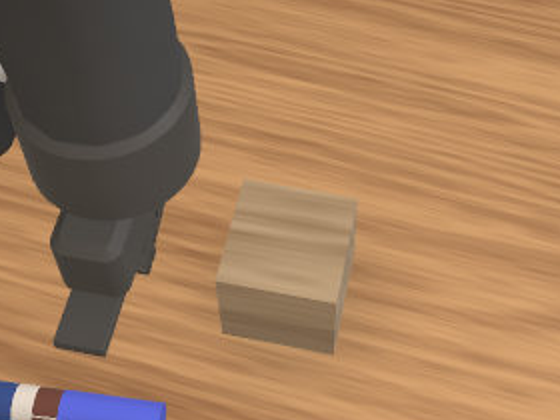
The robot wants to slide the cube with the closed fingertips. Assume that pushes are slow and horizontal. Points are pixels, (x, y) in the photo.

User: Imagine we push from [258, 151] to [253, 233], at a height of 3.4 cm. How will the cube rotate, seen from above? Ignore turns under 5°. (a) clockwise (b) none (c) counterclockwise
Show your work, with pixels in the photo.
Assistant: In the photo, it goes mostly down.
The center of mass is at [288, 267]. Projected to the push's height, it's at [288, 255].
The push's line passes left of the center of mass.
Pushing down, left of the center of mass, turns it counterclockwise.
Answer: c
